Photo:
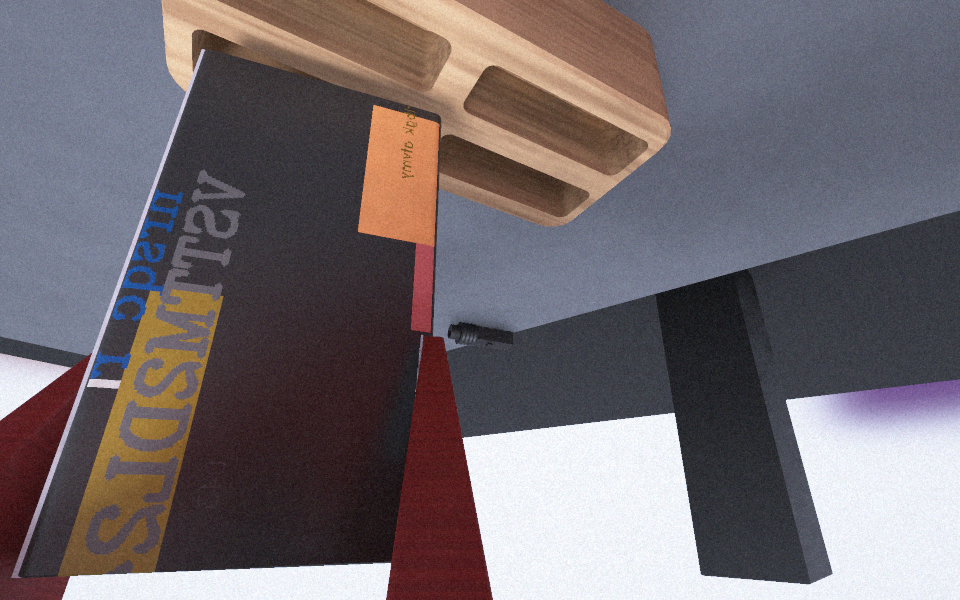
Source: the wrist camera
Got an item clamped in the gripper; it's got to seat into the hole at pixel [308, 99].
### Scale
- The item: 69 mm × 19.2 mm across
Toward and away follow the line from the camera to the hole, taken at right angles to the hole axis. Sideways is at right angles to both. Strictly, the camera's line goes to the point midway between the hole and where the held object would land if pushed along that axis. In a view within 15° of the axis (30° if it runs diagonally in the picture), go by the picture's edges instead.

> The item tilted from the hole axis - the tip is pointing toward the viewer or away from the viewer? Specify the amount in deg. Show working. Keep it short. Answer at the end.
Tip at (329, 107)
50 mm back along its center line: (305, 244)
If it were straight, that would be at (298, 241)
The difference has a component of 1.2 px away from the viewer
At about 1.88 px/mm, that's 1.2 / 1.88 = 0.6 mm
Its rear end leans asin(0.6 / 50) = 1° that way, so its tip points toward the viewer
So: 1 deg toward

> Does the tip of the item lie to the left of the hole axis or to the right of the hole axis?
Right

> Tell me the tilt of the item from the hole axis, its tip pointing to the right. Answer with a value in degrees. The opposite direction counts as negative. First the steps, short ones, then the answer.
Tip at (329, 107)
50 mm back along its center line: (305, 244)
If it were straight, that would be at (298, 241)
The difference has a component of 8.0 px to the right
At about 4.02 px/mm, that's 8.0 / 4.02 = 2.0 mm
Its rear end leans asin(2.0 / 50) = 2° that way, so its tip points to the left
So: -2

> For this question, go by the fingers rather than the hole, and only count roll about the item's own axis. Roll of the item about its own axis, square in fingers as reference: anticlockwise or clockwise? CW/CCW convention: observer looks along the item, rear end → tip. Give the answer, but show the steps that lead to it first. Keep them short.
Across its tip, its midline runs from (206, 74) to (435, 135)
Square in the fingers, that would run from (219, 106) to (439, 107)
So it's rolled about 20° clockwise
So: Clockwise

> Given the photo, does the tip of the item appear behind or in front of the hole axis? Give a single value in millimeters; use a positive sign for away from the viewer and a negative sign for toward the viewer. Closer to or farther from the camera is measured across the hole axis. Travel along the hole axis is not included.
-14.4

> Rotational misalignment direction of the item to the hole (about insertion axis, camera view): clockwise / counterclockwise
counterclockwise
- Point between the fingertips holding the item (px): (284, 343)
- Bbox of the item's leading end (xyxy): [201, 45, 443, 154]
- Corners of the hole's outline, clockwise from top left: (191, 24), (415, 118), (395, 156), (192, 79)
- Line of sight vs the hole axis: 45 deg
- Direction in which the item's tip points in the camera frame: [0.00, -0.91, 0.42]
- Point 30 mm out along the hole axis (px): (290, 166)
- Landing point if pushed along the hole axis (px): (337, 76)
